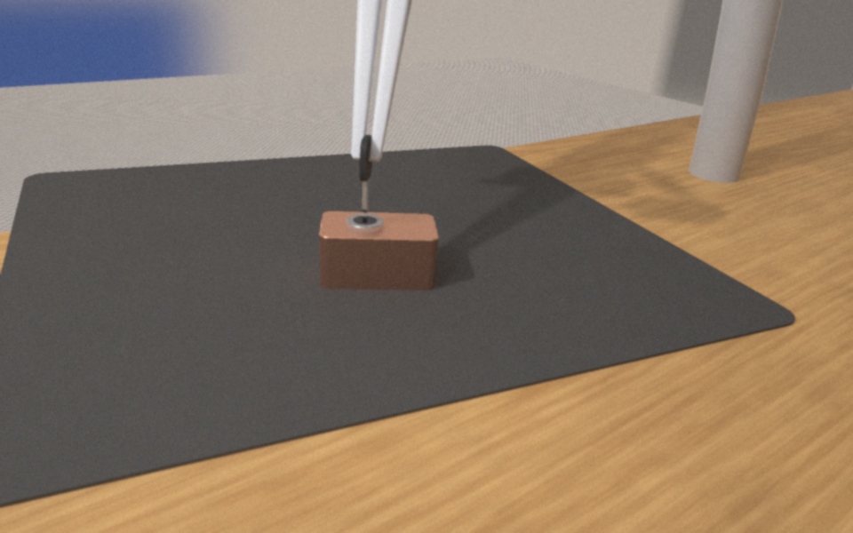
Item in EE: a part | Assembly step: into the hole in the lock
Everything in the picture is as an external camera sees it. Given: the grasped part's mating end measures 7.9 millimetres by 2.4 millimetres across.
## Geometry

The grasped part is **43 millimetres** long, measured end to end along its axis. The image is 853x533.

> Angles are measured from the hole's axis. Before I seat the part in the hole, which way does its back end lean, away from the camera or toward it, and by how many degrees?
Away from the camera, by 3 degrees.
